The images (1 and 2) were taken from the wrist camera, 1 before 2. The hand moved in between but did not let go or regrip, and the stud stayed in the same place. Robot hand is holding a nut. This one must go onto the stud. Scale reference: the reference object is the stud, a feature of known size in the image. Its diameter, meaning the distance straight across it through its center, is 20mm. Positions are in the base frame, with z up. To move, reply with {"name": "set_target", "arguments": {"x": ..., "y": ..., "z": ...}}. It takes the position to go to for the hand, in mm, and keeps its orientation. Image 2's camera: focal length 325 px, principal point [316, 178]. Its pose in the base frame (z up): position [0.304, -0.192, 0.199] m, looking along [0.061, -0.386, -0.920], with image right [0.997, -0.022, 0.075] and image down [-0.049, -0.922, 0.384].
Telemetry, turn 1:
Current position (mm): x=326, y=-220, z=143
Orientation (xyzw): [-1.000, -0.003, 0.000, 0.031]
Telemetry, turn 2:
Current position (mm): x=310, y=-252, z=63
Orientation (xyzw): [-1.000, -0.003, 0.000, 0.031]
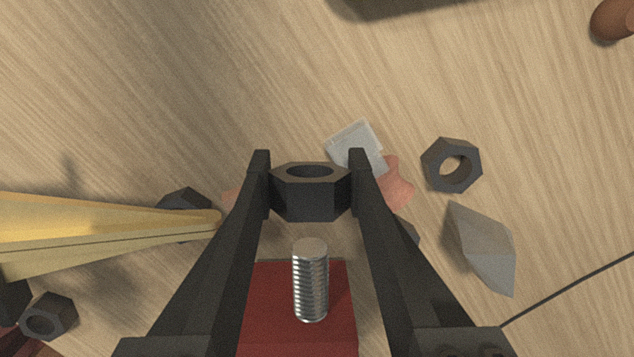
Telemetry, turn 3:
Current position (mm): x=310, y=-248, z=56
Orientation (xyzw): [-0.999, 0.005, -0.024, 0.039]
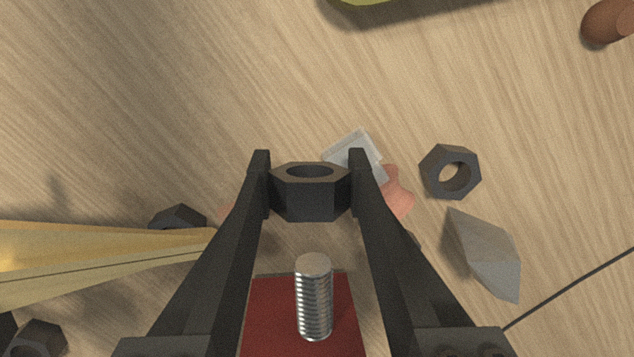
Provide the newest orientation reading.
[-0.999, 0.005, -0.024, 0.039]
